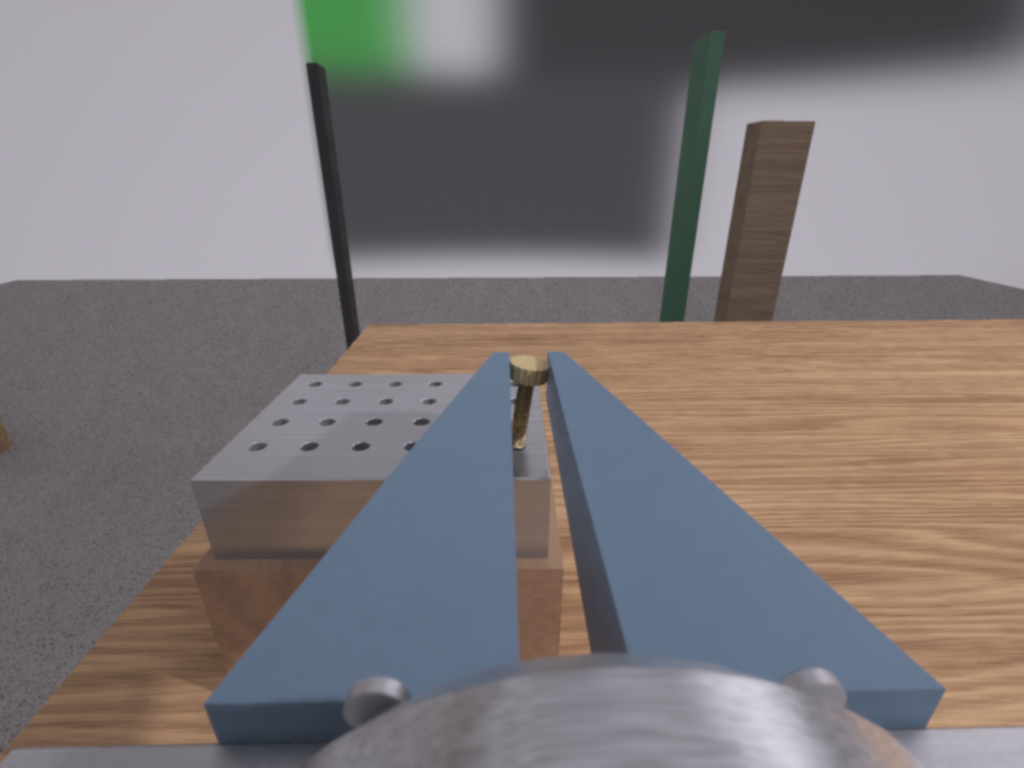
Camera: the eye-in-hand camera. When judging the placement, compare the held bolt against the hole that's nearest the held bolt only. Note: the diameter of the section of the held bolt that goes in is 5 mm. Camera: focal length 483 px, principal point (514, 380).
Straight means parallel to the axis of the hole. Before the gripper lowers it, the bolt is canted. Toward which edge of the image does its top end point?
Right
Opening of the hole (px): (516, 445)
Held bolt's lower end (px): (516, 444)
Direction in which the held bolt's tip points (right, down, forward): [-0.14, 0.91, 0.39]
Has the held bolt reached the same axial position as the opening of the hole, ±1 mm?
Yes
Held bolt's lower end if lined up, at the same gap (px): (516, 444)
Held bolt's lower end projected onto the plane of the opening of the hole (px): (516, 445)
